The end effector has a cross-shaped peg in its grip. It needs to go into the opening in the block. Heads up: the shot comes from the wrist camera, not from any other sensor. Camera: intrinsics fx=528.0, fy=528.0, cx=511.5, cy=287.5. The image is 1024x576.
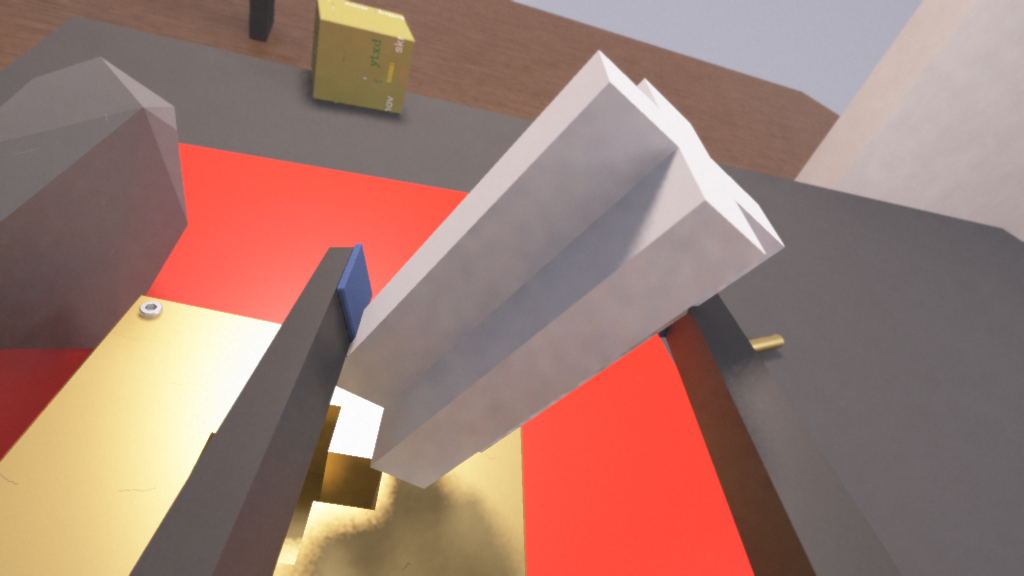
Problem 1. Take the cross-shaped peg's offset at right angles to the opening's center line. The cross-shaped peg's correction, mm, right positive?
-21.2 mm

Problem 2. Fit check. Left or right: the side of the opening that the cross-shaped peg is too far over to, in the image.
Right

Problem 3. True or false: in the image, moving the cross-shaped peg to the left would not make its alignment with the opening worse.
True

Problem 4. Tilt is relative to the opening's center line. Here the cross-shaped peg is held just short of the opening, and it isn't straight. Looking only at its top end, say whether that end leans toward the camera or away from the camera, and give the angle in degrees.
Toward the camera, 4°

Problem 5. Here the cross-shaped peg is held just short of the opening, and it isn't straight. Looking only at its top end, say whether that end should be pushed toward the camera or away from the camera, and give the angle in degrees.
Away from the camera, 4°

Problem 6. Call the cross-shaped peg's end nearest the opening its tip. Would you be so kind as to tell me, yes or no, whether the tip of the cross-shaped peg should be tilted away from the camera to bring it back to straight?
No

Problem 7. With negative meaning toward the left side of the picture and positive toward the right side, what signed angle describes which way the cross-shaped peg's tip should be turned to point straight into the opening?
+22°

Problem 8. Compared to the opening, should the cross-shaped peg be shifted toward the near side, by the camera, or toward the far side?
Toward the near side, 7.3 mm.

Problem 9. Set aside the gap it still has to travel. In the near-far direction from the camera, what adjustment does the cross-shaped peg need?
Move it nearer the camera.
